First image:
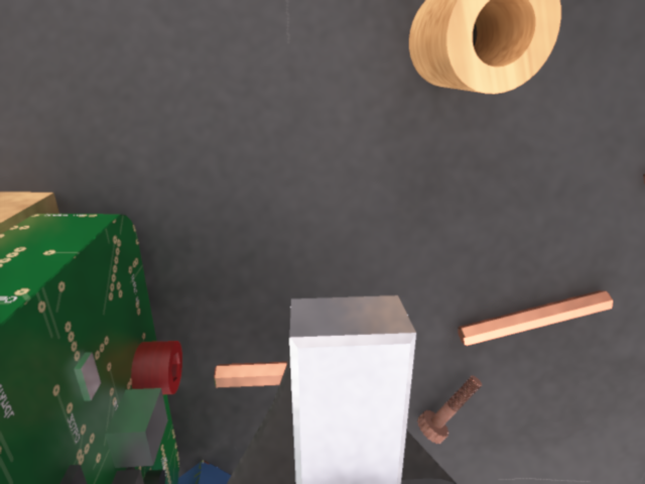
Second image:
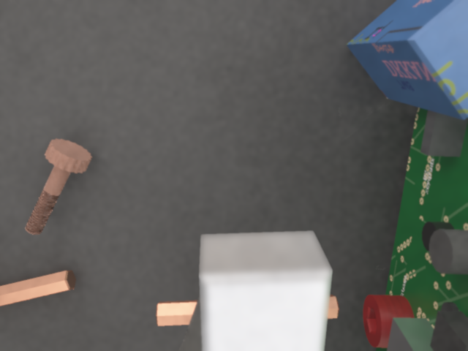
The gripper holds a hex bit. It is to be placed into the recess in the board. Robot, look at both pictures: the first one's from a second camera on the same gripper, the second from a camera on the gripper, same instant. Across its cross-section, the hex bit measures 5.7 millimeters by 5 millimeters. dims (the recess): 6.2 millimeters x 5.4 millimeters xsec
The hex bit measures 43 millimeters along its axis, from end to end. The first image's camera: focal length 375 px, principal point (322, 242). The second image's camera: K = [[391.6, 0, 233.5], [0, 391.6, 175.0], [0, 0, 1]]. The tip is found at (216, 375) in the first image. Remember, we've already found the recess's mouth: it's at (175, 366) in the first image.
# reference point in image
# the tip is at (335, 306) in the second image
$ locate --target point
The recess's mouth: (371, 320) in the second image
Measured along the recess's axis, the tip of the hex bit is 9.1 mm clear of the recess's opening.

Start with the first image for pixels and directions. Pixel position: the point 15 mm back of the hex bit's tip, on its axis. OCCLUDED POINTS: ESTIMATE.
(277, 373)
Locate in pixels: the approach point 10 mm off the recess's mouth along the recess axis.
(218, 365)
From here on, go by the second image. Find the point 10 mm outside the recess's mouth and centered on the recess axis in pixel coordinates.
(331, 319)
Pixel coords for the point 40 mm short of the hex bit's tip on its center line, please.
(170, 313)
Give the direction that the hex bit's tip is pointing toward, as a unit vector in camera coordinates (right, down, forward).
[1.00, -0.02, 0.05]
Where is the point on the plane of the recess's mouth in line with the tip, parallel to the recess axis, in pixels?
(373, 306)
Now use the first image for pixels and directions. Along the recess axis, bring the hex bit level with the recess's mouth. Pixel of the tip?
(178, 377)
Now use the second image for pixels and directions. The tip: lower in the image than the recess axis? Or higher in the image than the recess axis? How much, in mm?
higher, 3.2 mm
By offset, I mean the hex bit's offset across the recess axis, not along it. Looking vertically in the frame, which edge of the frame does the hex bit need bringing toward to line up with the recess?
The bottom edge
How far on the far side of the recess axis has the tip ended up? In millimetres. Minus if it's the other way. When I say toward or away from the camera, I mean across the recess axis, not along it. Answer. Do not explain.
-1.9
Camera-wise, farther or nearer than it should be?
Nearer
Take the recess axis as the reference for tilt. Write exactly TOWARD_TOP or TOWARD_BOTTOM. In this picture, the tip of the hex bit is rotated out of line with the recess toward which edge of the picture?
TOWARD_TOP
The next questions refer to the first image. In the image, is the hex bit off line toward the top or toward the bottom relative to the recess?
Toward the bottom
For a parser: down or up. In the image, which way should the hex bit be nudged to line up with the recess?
up
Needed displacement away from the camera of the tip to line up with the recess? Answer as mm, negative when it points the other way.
-2.8
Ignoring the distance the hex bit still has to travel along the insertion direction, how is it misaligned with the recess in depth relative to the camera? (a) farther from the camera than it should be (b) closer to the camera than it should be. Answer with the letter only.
a
